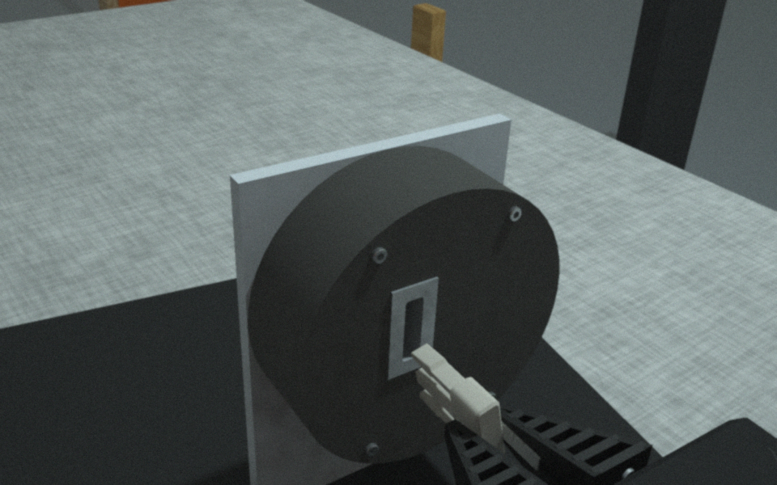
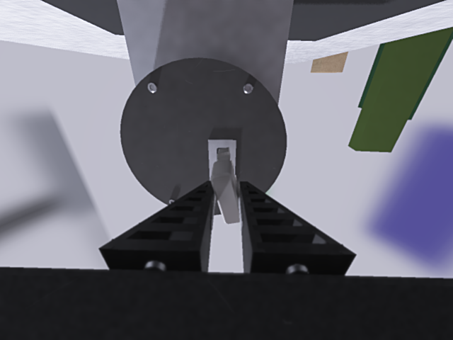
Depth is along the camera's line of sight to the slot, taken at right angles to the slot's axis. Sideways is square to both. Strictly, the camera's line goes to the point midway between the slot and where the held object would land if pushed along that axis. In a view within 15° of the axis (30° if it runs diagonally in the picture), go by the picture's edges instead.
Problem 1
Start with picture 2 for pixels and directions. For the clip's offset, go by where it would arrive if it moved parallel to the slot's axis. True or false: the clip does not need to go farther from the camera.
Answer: False
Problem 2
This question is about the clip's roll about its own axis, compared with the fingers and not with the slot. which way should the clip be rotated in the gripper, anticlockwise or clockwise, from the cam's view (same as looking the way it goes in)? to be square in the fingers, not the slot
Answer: clockwise
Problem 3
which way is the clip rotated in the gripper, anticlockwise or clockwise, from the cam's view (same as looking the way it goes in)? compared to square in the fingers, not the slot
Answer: anticlockwise
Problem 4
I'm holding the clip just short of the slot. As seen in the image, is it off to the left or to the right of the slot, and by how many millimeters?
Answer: To the right, 4.6 mm
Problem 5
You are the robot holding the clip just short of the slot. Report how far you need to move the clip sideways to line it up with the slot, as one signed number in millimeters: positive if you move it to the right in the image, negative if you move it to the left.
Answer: -4.6 mm
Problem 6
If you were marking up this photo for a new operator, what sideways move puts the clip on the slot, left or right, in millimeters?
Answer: Left, 4.6 mm
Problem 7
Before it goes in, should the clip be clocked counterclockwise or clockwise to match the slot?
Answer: clockwise
